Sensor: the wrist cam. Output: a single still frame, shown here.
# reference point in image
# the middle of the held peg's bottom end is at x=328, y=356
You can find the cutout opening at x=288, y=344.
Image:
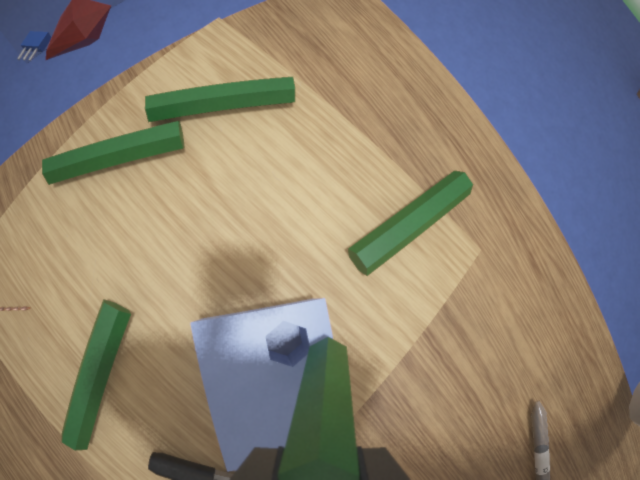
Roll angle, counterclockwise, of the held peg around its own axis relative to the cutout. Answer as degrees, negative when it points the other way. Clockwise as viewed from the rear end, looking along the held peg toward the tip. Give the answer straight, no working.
-11
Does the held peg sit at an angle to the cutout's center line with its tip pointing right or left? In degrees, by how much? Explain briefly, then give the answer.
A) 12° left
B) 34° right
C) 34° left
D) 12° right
Tip at x=328, y=356
50 mm back along its center line: x=325, y=402
If it were straight, that would be at x=356, y=378
The difference has a component of 30.0 px left
At about 2.8 px/mm, that's 30.0 / 2.8 = 10.7 mm
Its rear end leans asin(10.7 / 50) = 12° that way, so its tip points right
=> D
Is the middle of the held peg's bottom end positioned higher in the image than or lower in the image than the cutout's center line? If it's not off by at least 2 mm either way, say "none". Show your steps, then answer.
Tip at x=328, y=356, cutout at x=288, y=344
Gap along the axis ≈ 6.7 mm
Pushed straight in, it lands at x=325, y=354
Its miss has a component of 11.0 px toward the bottom of the picture
Scale that way ≈ 1.96 px/mm
Offset = 11.0 / 1.96 = 5.6 mm
=> lower
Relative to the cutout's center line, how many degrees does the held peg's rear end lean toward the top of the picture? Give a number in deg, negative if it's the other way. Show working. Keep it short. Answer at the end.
Tip at x=328, y=356
50 mm back along its center line: x=325, y=402
If it were straight, that would be at x=356, y=378
The difference has a component of 23.5 px toward the bottom of the picture
At about 2.7 px/mm, that's 23.5 / 2.7 = 8.7 mm
Its rear end leans asin(8.7 / 50) = 10° that way, so its tip points toward the top of the picture
=> -10
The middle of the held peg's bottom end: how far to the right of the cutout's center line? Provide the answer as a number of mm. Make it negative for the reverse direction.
18.8
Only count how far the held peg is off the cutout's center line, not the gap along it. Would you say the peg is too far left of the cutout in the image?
No
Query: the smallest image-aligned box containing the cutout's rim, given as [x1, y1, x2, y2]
[265, 321, 310, 366]
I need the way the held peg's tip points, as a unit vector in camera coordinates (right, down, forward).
[0.04, -0.01, 1.00]
